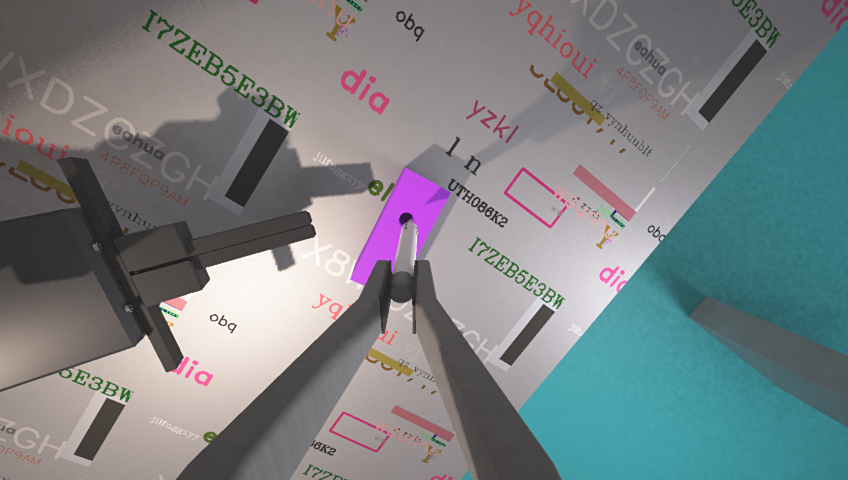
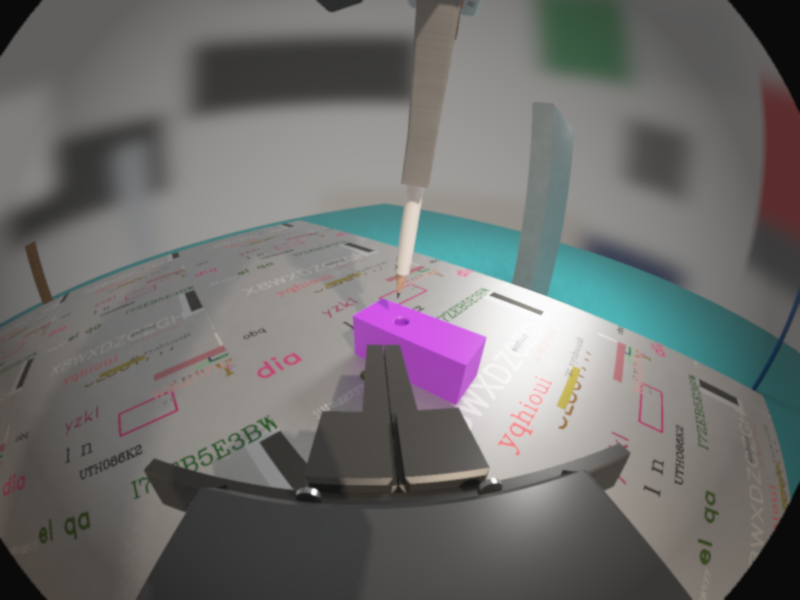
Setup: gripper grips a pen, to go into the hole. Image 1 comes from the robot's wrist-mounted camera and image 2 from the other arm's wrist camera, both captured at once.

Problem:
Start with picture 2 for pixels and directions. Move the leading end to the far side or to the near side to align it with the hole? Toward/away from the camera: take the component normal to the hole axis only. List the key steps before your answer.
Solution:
Leading end at (397, 298), hole at (401, 321)
Gap along the axis ≈ 17.1 mm
Pushed straight in, it lands at (396, 319)
Its miss has a component of 1.8 px to the far side
Scale that way ≈ 0.72 px/mm
Offset = 1.8 / 0.72 = 2.5 mm
=> Near side

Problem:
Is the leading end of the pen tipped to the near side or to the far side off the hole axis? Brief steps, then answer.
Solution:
If it were straight, the pen would be seen about 63° from end-on
It's seen about 56° from end-on
Its tail end leans 63 - 56 = 7° to the near side, so its leading end points to the far side
=> Far side

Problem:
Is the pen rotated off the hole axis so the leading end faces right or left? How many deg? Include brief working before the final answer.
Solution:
Leading end at (397, 298)
50 mm back along its center line: (408, 232)
If it were straight, that would be at (399, 228)
The difference has a component of 8.5 px right
At about 1.6 px/mm, that's 8.5 / 1.6 = 5.3 mm
Its tail end leans asin(5.3 / 50) = 6° that way, so its leading end points left
=> Left, 6°
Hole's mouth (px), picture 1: (406, 219)
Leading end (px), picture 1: (410, 219)
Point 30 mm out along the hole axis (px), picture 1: (409, 228)
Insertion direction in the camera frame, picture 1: [-0.11, -0.24, 0.96]
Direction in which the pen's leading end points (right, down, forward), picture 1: [0.00, -0.36, 0.93]
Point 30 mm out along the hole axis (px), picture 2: (402, 283)
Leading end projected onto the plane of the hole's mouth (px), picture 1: (409, 215)
